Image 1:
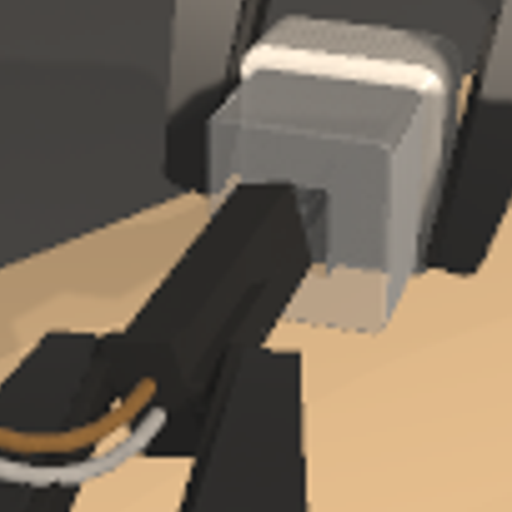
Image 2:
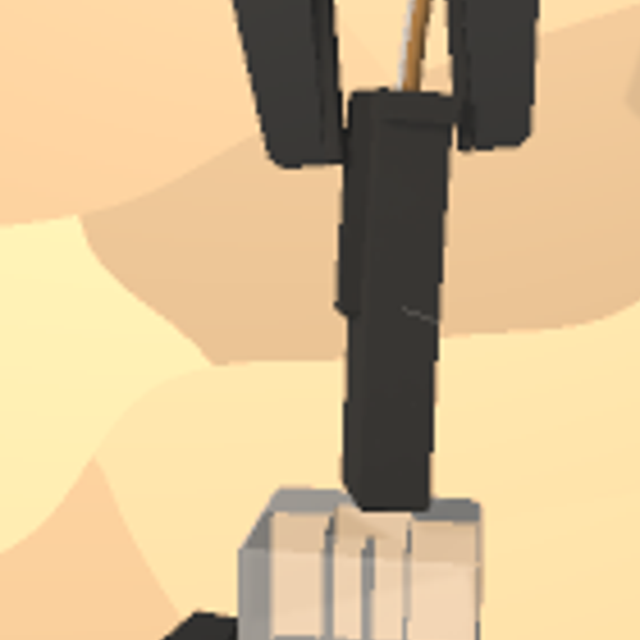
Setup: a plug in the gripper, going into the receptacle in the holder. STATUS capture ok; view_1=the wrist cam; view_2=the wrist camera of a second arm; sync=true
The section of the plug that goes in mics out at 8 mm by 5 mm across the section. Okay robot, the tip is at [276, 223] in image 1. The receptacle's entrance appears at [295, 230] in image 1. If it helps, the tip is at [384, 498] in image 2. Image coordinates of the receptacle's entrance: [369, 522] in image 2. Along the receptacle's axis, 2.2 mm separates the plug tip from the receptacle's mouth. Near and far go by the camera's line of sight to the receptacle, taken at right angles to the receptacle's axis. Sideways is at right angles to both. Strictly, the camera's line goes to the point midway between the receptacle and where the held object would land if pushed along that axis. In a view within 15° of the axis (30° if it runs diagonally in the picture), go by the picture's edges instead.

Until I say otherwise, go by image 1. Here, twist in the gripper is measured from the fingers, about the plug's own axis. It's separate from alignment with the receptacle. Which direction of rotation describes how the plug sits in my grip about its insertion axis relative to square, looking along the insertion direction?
Counterclockwise
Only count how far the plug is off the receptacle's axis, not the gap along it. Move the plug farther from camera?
Yes
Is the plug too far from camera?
No
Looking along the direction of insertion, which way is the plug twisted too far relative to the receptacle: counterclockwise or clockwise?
counterclockwise
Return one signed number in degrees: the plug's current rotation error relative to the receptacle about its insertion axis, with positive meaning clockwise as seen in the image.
-14
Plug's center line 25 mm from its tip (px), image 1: [171, 375]
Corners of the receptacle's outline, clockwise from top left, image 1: [264, 180], [328, 190], [327, 278], [264, 267]
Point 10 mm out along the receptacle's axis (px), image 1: [260, 284]
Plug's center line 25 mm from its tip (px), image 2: [403, 144]
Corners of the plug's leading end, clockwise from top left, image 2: [340, 484], [407, 485], [430, 513], [358, 512]
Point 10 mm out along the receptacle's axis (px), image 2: [374, 386]
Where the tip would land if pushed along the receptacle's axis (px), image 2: [383, 529]
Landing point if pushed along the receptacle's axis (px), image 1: [283, 211]
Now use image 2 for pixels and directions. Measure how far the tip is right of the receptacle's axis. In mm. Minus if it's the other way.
+1.0
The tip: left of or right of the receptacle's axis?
Right
